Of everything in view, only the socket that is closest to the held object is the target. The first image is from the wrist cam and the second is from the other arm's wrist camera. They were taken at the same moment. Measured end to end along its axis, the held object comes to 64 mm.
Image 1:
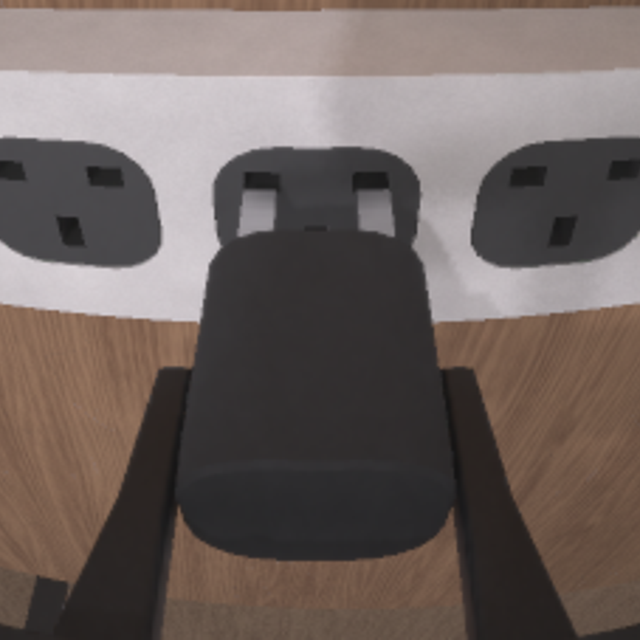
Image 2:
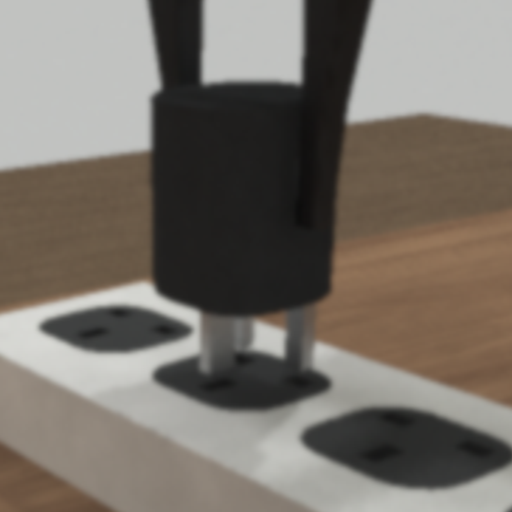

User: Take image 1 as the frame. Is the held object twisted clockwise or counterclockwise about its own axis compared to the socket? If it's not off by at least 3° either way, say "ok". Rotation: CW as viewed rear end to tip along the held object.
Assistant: ok
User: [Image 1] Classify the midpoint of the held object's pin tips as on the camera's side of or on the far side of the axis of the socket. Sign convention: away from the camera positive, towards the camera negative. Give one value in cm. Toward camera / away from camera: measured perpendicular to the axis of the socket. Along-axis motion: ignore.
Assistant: +0.02
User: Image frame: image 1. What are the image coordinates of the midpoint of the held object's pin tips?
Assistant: [316, 230]
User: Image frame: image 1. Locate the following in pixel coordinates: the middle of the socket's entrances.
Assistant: [316, 217]
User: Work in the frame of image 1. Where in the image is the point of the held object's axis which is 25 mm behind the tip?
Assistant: [316, 324]
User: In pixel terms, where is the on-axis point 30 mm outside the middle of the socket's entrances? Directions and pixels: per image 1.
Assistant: [316, 329]
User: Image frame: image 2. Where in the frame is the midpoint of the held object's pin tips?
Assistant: [240, 364]
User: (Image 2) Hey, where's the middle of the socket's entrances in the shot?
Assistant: [240, 378]
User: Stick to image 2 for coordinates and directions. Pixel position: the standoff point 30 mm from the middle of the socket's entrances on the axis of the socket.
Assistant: [242, 259]
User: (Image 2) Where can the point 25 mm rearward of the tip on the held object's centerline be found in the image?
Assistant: [242, 264]
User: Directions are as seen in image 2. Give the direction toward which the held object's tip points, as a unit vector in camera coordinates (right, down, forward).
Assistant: [0.03, 0.89, 0.46]
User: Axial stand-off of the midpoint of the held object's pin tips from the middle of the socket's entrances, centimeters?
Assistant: 0.37 cm
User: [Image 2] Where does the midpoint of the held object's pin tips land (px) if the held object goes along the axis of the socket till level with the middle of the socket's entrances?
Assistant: [239, 378]
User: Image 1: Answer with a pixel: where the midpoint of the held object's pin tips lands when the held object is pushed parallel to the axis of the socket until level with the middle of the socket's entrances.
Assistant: [316, 217]
